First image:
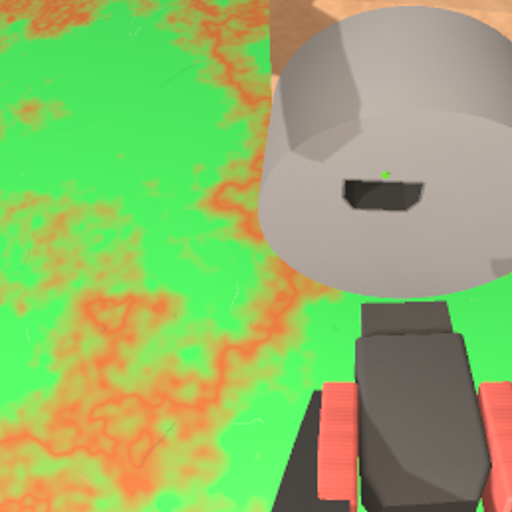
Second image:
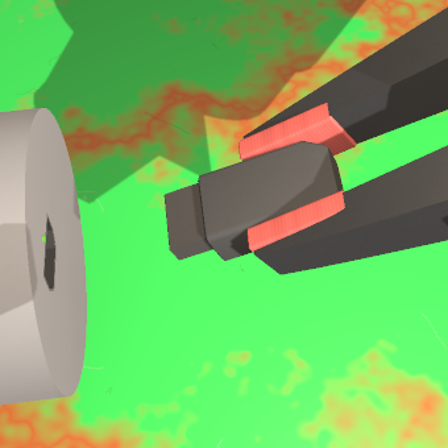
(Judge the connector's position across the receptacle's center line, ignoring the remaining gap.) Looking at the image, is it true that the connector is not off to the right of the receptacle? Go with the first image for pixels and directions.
No
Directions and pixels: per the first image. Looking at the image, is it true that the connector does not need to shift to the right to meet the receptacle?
Yes
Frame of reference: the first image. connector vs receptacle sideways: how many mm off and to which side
3.9 mm, right
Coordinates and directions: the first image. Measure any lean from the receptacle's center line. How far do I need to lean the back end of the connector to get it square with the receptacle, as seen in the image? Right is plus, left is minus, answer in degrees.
-4°
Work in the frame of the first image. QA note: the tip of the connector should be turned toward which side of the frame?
Right
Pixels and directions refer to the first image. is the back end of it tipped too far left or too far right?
right
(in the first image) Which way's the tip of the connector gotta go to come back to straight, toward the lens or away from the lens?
Toward
